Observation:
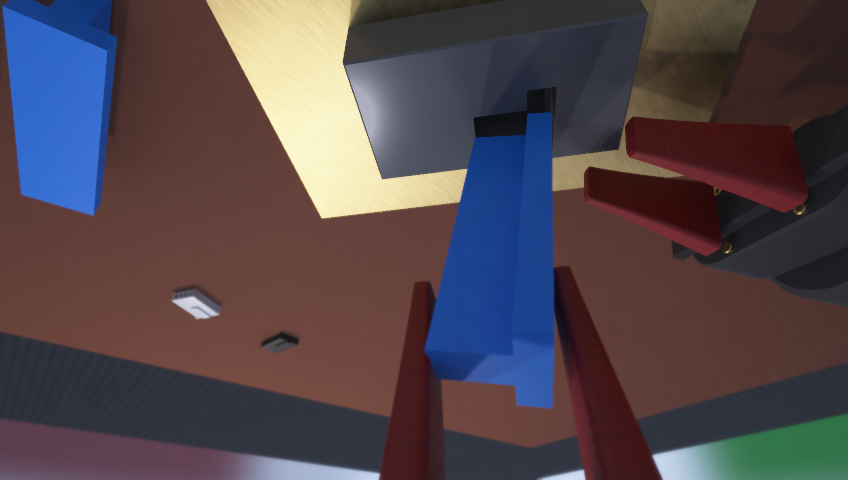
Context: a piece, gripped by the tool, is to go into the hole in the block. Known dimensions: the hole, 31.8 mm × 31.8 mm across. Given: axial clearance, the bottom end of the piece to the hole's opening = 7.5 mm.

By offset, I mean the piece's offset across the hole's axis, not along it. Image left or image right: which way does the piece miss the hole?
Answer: Image left
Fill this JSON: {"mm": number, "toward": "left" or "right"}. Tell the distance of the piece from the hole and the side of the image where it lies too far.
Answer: {"mm": 2.2, "toward": "left"}
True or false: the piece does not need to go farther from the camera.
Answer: True
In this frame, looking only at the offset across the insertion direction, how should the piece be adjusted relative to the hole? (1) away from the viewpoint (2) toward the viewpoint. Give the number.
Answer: 2
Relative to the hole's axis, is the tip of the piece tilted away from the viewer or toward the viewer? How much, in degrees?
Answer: Away, 14°
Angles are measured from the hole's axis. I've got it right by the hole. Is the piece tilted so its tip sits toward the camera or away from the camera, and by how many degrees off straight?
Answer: Tip away from the camera, 14°
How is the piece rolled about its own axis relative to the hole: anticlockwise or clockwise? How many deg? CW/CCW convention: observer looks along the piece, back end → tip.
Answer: Anticlockwise, 1°
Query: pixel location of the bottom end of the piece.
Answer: [513, 149]
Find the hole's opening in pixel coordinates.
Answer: [514, 126]
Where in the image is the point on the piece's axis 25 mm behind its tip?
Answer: [509, 183]
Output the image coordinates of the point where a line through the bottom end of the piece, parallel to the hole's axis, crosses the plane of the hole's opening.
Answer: [510, 136]
